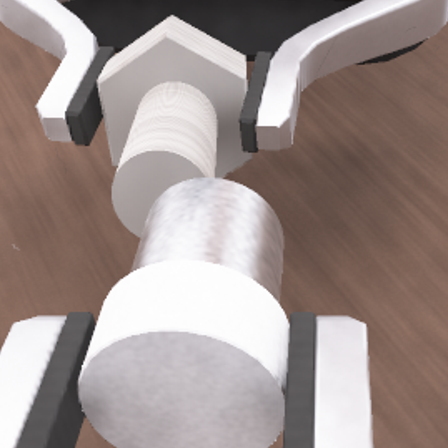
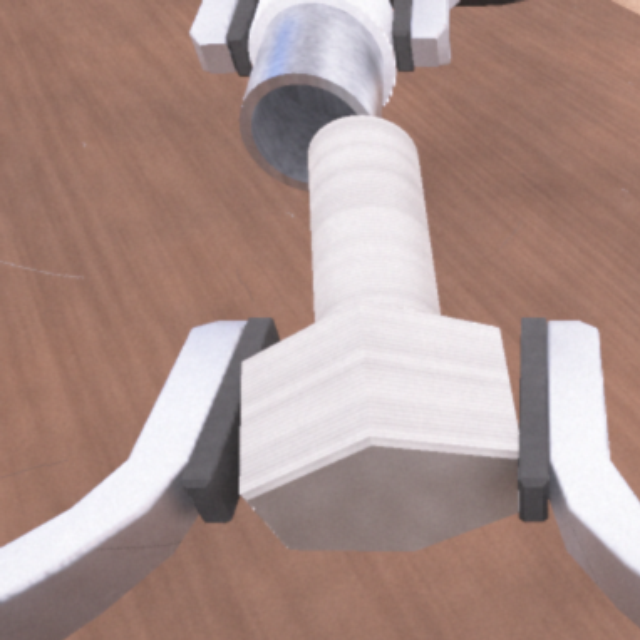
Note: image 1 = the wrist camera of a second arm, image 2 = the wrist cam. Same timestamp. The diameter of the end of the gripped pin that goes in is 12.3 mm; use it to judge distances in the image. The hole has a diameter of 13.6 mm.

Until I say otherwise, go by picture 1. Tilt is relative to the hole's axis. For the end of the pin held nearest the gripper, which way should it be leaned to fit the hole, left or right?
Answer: right
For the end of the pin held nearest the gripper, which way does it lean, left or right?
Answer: left
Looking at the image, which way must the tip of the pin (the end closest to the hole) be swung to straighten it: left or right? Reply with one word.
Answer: left
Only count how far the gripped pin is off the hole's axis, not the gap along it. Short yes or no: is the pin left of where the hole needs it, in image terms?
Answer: Yes
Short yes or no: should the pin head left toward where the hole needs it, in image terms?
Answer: No
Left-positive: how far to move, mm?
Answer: -7 mm
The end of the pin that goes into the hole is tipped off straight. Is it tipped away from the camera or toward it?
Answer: toward
